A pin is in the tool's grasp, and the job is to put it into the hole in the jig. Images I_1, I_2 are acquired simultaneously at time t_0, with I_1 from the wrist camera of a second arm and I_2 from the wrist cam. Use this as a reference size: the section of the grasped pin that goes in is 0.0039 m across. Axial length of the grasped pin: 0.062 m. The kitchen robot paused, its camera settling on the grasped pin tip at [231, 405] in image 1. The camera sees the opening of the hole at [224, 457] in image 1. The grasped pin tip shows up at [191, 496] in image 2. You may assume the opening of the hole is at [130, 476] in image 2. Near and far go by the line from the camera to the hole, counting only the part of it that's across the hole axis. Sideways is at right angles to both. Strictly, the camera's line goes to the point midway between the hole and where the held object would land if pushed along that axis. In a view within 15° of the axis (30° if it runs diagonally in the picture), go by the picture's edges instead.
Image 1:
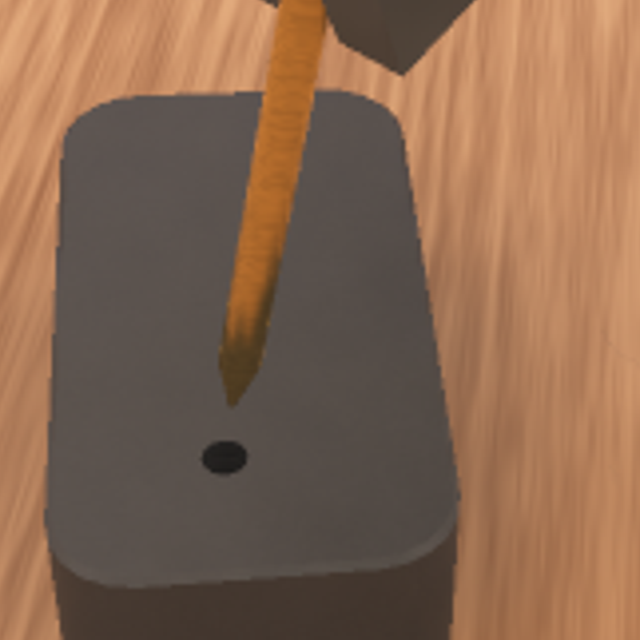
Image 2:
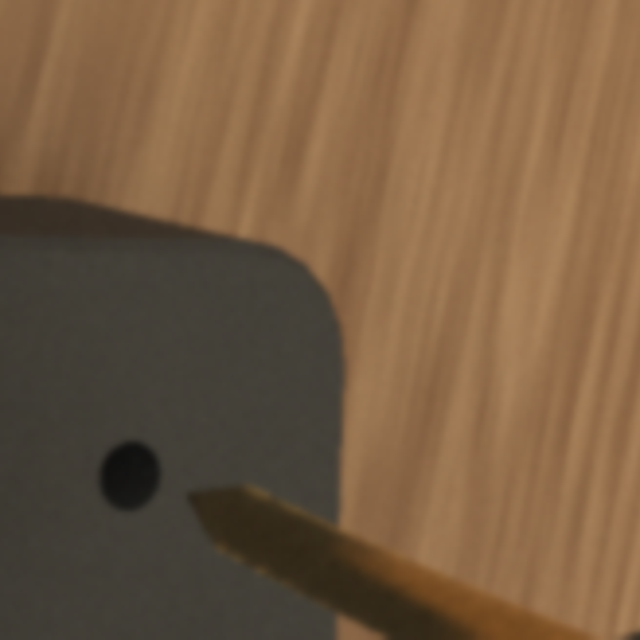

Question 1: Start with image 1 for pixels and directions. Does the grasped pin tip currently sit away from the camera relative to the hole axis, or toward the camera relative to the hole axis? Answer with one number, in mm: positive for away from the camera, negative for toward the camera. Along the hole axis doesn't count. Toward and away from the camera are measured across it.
-0.7
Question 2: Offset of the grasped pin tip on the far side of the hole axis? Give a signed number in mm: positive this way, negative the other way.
-0.7
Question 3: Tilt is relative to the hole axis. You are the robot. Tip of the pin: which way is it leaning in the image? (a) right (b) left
b
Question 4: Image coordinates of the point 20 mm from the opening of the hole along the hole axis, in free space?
[216, 303]
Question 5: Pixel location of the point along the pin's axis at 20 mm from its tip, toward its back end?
[260, 246]
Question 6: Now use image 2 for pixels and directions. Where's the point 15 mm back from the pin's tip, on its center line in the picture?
[322, 562]
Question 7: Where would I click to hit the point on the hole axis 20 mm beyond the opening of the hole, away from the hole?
[341, 562]
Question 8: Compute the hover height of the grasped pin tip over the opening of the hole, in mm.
7.7
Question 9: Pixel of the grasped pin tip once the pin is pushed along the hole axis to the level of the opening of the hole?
[118, 465]
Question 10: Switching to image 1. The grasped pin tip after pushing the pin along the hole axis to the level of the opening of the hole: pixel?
[234, 462]
